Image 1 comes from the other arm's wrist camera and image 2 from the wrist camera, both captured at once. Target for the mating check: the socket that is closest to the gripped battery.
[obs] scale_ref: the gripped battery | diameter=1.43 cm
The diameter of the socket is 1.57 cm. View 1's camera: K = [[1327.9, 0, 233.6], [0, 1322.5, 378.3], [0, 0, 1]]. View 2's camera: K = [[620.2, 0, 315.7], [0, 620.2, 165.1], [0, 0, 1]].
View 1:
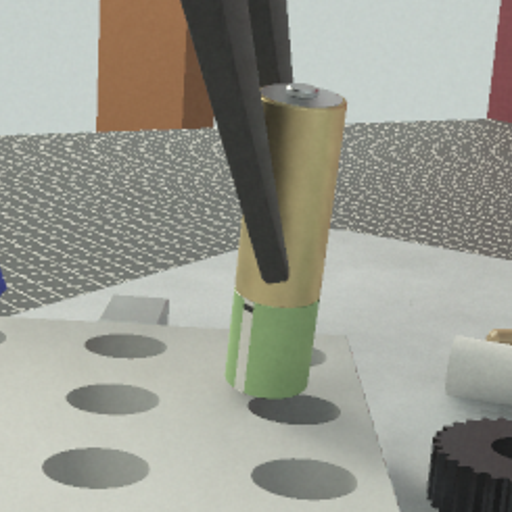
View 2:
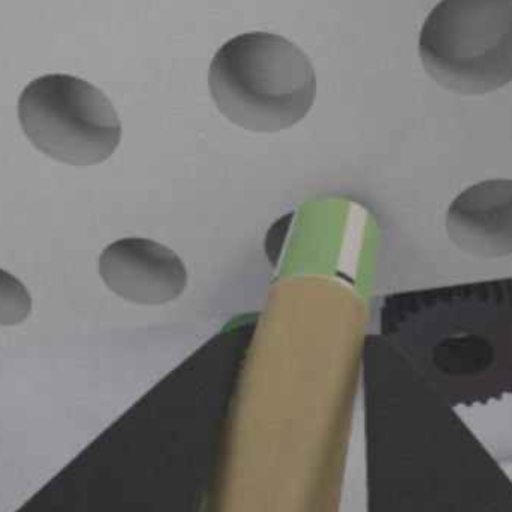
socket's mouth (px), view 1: (294, 408)
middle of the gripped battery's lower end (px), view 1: (266, 380)
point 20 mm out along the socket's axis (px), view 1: (303, 294)
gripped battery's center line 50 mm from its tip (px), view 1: (301, 95)
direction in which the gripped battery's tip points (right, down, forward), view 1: [-0.10, 0.89, 0.45]
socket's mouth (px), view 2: (310, 247)
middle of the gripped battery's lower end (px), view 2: (335, 230)
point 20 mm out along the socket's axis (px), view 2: (302, 337)
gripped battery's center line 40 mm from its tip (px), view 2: (277, 474)
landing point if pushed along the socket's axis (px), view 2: (335, 220)
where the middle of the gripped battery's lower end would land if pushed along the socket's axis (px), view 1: (264, 396)
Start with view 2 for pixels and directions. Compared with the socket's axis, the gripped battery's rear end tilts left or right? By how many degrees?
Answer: left, 7.5°
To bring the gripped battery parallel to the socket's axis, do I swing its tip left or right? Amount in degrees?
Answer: left, 7.5°
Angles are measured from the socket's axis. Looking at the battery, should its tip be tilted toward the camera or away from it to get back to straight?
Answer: away
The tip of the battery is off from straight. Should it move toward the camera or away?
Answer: away
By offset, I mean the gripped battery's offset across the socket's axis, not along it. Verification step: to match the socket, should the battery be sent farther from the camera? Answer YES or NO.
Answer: YES
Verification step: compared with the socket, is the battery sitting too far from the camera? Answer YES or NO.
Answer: NO
